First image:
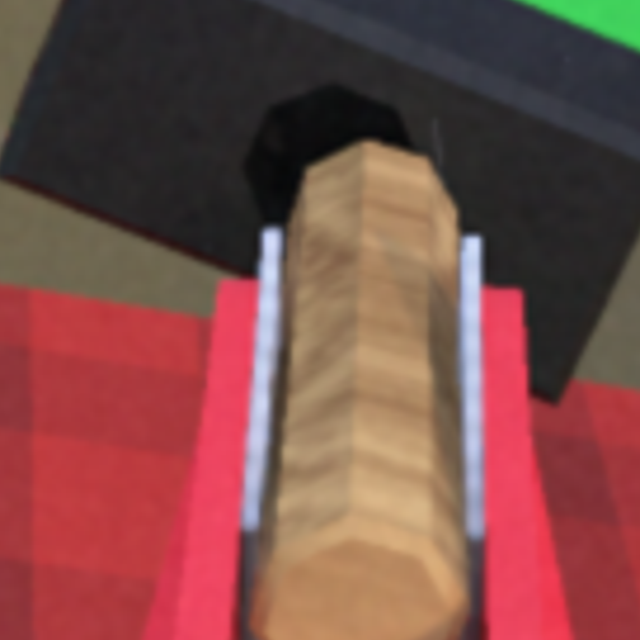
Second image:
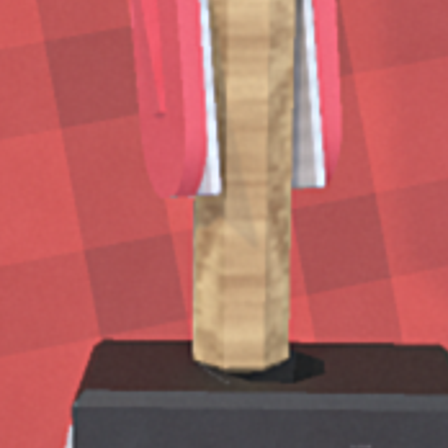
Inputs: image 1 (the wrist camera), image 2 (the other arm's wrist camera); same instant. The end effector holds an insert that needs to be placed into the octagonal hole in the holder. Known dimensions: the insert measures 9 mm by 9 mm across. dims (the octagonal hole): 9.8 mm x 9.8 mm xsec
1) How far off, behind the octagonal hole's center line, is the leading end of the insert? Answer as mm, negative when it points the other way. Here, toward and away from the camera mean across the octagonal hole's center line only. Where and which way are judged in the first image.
2.7

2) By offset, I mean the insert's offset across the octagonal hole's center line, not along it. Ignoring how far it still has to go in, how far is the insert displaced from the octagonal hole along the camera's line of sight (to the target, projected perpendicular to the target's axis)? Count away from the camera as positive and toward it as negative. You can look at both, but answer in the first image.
+2.7 mm
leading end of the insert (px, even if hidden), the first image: (373, 216)
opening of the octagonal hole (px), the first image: (332, 169)
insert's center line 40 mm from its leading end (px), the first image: (360, 579)
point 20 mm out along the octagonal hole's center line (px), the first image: (321, 322)
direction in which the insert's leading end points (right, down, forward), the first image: [0.00, -0.21, 0.98]
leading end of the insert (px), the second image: (240, 358)
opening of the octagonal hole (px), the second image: (273, 366)
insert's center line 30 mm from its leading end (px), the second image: (243, 52)
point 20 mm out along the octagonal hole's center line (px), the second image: (277, 162)
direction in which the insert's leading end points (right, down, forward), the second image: [-0.02, 0.98, 0.18]
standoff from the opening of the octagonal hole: 0.1 mm
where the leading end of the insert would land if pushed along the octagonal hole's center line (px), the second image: (239, 360)
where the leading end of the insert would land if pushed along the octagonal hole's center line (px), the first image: (373, 215)

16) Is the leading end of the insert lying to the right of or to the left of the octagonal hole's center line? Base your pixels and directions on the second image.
left
